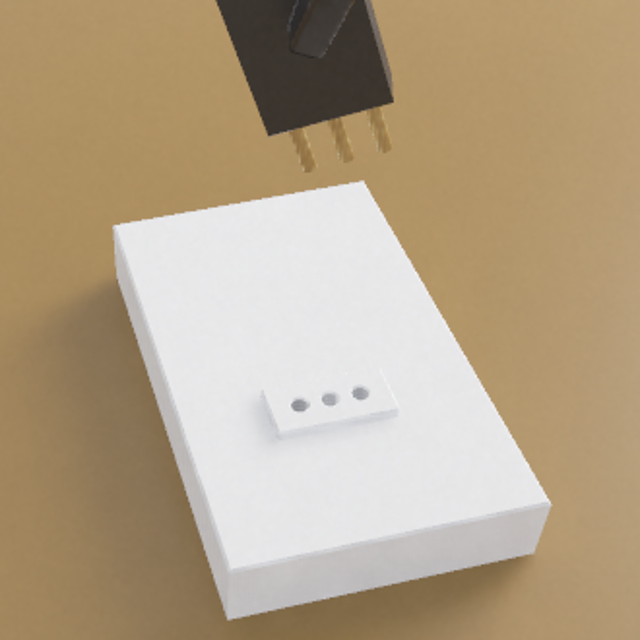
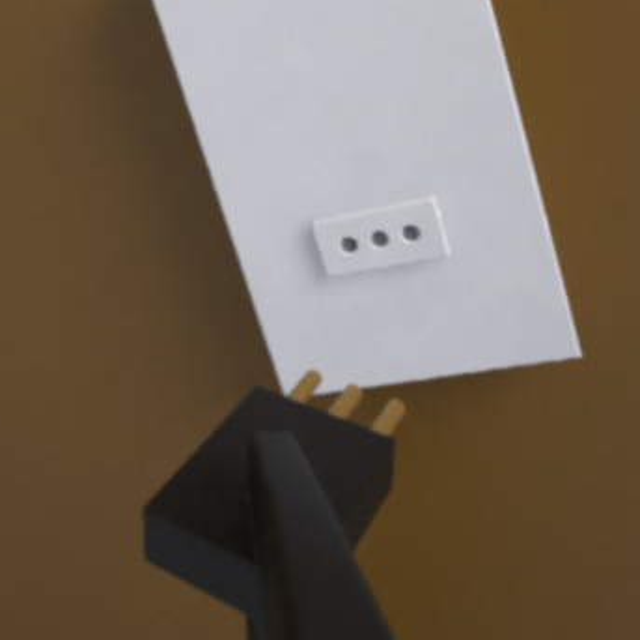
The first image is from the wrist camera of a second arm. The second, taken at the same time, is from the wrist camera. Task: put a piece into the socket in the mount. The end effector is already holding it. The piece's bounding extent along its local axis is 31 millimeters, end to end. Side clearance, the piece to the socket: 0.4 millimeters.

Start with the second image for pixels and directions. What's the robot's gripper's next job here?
Tilt the piece's back end 20 deg right and 2 deg to the near side, pivoting on its leading end. Turn it 19 deg counterclockwise, as seen from its back end. Move the piece 1 mm right and 2 mm to the far side. Then guide it straight in.
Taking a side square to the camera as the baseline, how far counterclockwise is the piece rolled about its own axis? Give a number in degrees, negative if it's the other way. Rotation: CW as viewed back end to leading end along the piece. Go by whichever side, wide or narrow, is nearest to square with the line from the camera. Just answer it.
27
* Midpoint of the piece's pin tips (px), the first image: (347, 158)
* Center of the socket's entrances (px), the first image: (330, 398)
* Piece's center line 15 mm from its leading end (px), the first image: (316, 64)
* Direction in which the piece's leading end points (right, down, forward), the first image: [0.38, 0.62, 0.69]
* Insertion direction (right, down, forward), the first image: [0.04, 0.66, 0.75]
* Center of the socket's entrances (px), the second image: (379, 240)
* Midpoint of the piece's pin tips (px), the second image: (354, 391)
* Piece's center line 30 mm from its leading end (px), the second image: (219, 569)
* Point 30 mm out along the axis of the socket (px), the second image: (370, 340)
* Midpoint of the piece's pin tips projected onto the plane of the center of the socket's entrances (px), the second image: (371, 226)
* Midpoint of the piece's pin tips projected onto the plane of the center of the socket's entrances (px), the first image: (321, 387)
